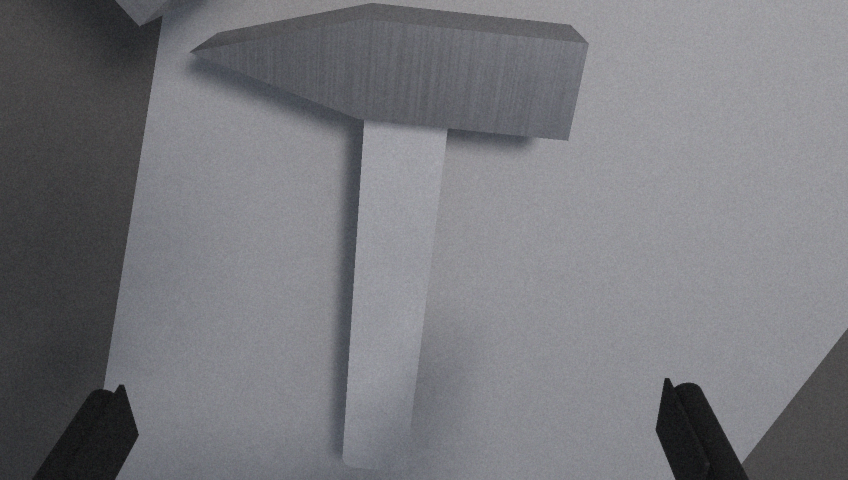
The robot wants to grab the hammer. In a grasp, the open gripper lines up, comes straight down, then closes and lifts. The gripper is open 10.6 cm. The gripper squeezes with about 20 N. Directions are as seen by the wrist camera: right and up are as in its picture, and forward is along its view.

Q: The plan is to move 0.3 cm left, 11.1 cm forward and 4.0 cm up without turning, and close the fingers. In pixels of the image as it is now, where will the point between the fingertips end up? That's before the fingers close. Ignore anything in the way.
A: (399, 222)

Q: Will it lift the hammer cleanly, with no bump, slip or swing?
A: No

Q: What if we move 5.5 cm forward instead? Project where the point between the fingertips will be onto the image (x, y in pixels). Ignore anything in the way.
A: (402, 358)

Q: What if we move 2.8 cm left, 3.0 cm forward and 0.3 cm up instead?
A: (283, 365)
